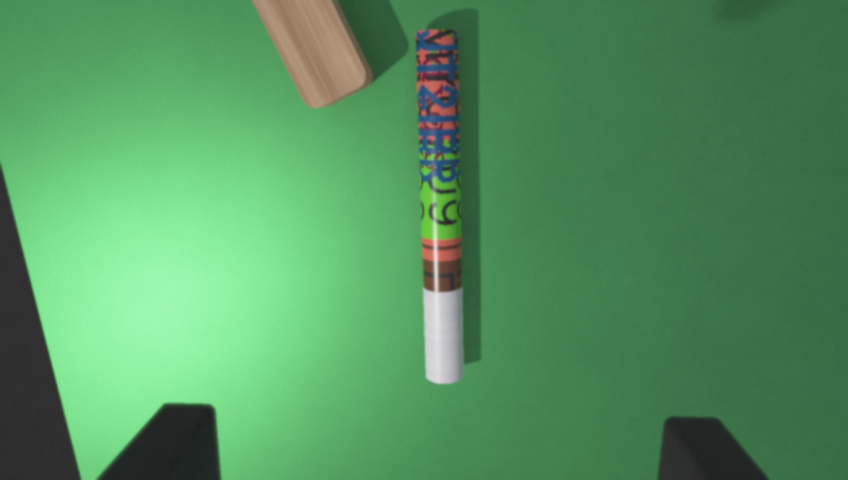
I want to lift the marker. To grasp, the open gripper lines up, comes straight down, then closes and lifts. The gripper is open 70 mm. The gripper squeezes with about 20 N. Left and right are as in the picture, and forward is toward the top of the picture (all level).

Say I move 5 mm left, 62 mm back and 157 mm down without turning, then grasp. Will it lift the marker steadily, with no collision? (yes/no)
yes

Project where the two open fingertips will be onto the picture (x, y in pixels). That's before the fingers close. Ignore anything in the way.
(349, 370) and (509, 375)
